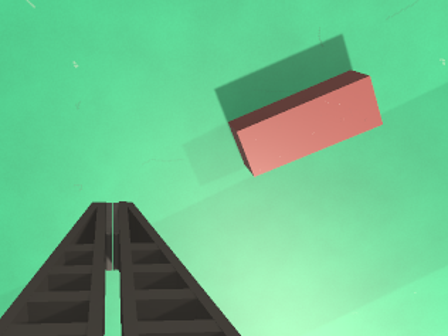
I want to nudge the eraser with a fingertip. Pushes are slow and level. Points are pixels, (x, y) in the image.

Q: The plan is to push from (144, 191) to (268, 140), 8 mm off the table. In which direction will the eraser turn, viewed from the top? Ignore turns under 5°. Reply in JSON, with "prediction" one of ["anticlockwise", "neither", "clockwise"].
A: {"prediction": "neither"}

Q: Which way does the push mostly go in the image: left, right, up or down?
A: right
